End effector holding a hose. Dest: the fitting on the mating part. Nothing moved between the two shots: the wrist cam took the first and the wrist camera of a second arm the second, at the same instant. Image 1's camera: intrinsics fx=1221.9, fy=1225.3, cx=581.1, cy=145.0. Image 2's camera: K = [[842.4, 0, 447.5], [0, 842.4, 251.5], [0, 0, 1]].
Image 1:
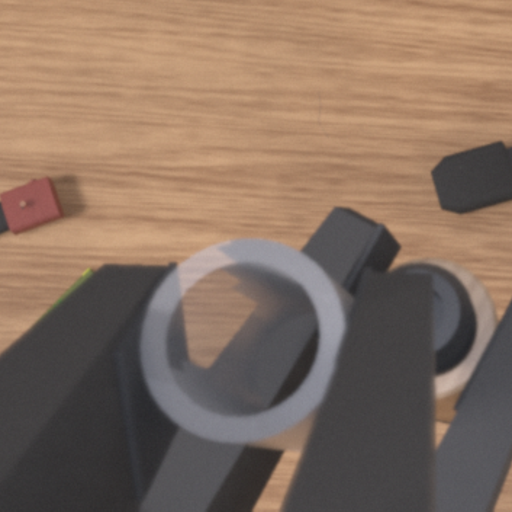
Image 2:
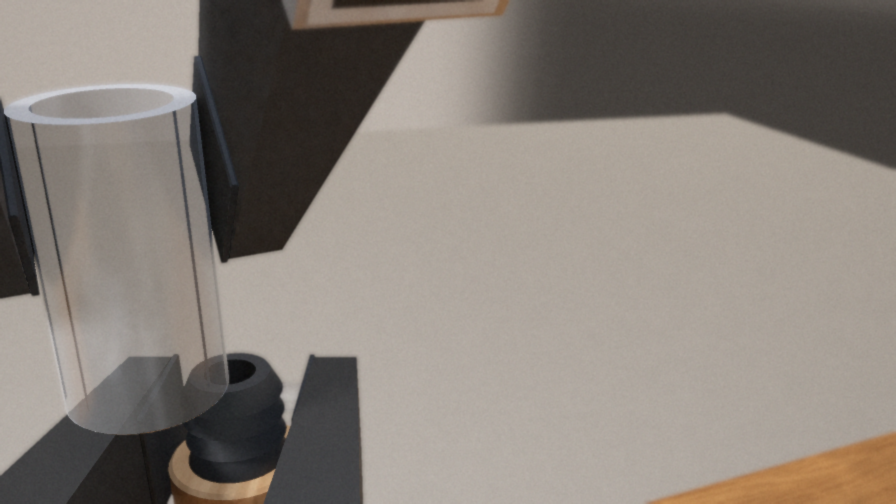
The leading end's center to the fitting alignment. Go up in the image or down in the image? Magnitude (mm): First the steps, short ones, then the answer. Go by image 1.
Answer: Leading end at [316, 372], fitting at [416, 312]
Gap along the axis ≈ 4.8 mm
Pushed straight on, it lands at [322, 375]
Its miss has a component of 63.6 px down in the image
Scale that way ≈ 7.54 px/mm
Offset = 63.6 / 7.54 = 8.4 mm
Final answer: Up, 8.4 mm

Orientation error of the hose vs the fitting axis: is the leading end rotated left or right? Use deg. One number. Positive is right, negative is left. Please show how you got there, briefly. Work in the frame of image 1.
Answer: Leading end at [316, 372]
30 mm back along its center line: [261, 346]
If it were straight, that would be at [264, 342]
The difference has a component of 2.2 px left
At about 9.54 px/mm, that's 2.2 / 9.54 = 0.2 mm
Its tail end leans asin(0.2 / 30) = 0° that way
Final answer: 0

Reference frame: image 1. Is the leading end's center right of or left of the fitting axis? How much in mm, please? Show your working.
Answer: Leading end at [316, 372], fitting at [416, 312]
Gap along the axis ≈ 4.8 mm
Pushed straight on, it lands at [322, 375]
Its miss has a component of 91.0 px left
Scale that way ≈ 7.5 px/mm
Offset = 91.0 / 7.5 = 12.1 mm
Final answer: Left, 12.1 mm

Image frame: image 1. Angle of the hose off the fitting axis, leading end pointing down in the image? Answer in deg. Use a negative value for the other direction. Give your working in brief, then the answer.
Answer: Leading end at [316, 372]
30 mm back along its center line: [261, 346]
If it were straight, that would be at [264, 342]
The difference has a component of 3.9 px down in the image
At about 9.59 px/mm, that's 3.9 / 9.59 = 0.4 mm
Its tail end leans asin(0.4 / 30) = 1° that way, so its leading end points up in the image
Final answer: -1
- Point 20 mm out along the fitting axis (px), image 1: [399, 287]
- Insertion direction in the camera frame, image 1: [-0.02, 0.28, 0.96]
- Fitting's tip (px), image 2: [230, 371]
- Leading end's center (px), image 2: [149, 390]
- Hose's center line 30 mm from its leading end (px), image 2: [113, 168]
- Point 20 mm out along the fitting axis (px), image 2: [216, 244]
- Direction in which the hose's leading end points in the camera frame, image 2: [0.00, 0.92, 0.39]
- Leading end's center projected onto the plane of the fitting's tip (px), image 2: [154, 422]
